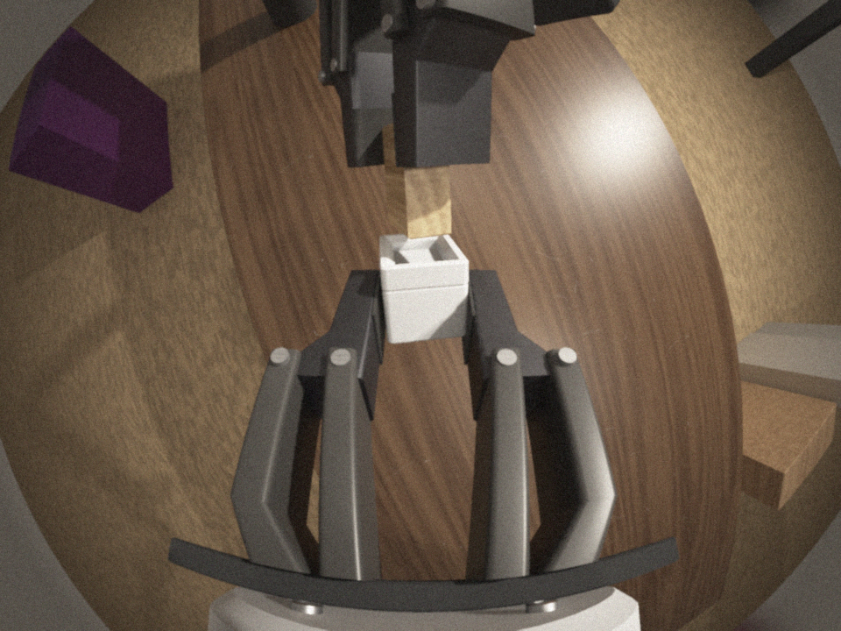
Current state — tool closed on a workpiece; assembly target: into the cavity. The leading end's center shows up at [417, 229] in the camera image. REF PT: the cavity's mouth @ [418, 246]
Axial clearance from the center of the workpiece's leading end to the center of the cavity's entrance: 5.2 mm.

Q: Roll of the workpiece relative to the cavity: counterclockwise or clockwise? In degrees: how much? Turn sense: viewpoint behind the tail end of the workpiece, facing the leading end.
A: counterclockwise, 12°

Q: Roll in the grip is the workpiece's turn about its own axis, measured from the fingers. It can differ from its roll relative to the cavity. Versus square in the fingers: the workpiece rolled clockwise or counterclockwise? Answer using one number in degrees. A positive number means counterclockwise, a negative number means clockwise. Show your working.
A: Across its leading end, its midline runs from [399, 231] to [434, 227]
Square in the fingers, that would run from [401, 232] to [432, 226]
So it's rolled about 14° clockwise
Answer: -14
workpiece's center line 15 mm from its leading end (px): [414, 181]
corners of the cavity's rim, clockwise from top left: [391, 237], [436, 234], [451, 257], [394, 262]
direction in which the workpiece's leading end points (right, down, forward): [0.05, 0.88, 0.46]
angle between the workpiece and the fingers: 0°
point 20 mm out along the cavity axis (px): [415, 182]
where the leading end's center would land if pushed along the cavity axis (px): [418, 245]
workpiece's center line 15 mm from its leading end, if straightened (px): [415, 181]
